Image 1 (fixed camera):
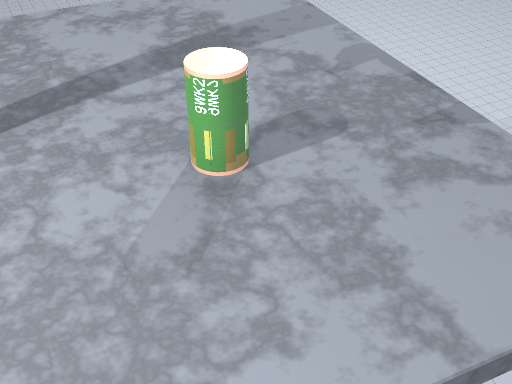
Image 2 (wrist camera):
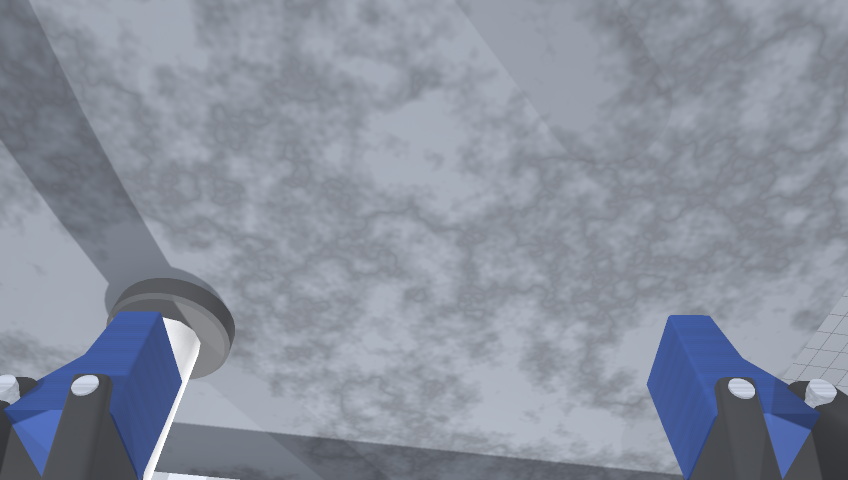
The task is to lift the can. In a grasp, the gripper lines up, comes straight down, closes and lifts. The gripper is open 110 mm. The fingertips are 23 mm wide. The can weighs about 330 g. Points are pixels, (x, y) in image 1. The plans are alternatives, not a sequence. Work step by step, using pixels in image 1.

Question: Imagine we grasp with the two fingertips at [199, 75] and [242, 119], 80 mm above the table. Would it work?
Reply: Way in: clear.
The fingers overlap it by 42 mm from their tips.
Width at the pads: 72 mm
Once gripped, the pads press on it about 15° from head-on.
Weight: about 330 g
Center of mass: [218, 112], 2 mm horizontally from the middle of where it's gripped
The pads can hold that.
Answer: Yes.

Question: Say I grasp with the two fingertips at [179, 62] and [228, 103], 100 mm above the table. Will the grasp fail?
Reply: Way in: clear.
The fingers overlap it by 22 mm from their tips.
Width at the pads: 65 mm
Once gripped, the pads press on it about 10° from head-on.
Weight: about 330 g
Center of mass: [218, 112], 14 mm horizontally from the middle of where it's gripped
The pads can hold that.
Answer: No
